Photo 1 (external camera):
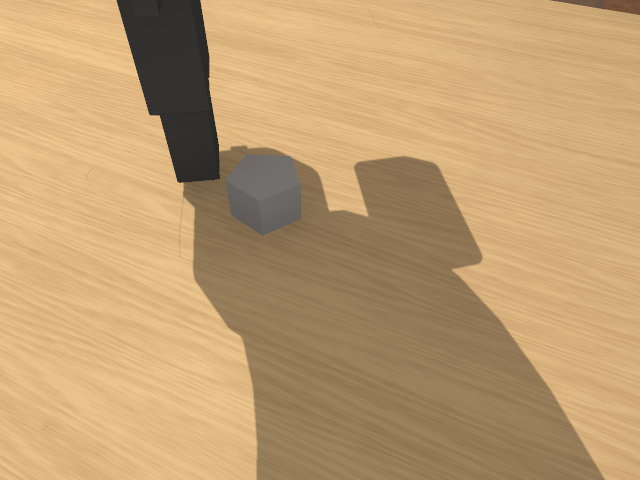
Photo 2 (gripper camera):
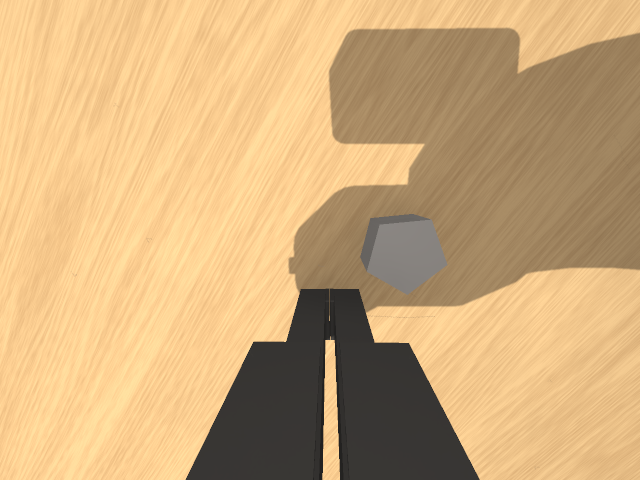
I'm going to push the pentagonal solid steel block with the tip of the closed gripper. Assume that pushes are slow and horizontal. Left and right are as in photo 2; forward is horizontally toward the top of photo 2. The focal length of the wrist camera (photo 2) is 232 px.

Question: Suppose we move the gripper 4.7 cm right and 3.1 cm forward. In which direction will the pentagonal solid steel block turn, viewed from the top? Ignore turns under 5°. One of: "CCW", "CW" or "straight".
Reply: CCW

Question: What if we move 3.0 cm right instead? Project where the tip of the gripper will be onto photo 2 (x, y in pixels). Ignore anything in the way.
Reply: [382, 307]

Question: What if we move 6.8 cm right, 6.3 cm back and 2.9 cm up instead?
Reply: [466, 456]

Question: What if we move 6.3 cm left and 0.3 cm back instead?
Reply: [220, 309]

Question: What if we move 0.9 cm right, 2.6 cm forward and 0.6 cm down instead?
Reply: [346, 260]

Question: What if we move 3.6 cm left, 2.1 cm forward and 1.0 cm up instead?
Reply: [259, 278]
